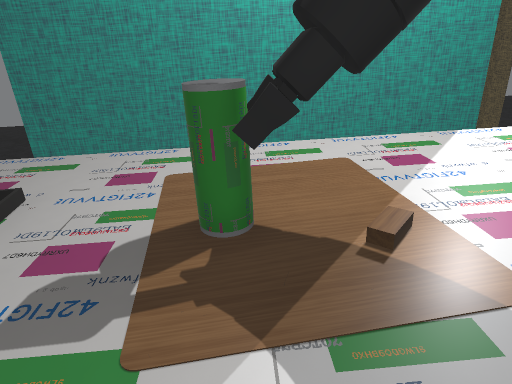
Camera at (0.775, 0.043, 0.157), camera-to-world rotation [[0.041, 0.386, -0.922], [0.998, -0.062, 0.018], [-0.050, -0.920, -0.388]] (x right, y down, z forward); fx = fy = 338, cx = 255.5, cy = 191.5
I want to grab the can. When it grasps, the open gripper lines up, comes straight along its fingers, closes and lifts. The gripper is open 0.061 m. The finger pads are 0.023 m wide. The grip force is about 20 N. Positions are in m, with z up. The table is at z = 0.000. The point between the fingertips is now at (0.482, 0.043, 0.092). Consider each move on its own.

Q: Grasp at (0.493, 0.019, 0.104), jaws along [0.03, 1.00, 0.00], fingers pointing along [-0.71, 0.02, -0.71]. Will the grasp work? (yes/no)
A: yes

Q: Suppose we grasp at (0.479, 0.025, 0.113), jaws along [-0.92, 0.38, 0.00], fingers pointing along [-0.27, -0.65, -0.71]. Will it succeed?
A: Yes.

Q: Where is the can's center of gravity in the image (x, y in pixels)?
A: (220, 158)
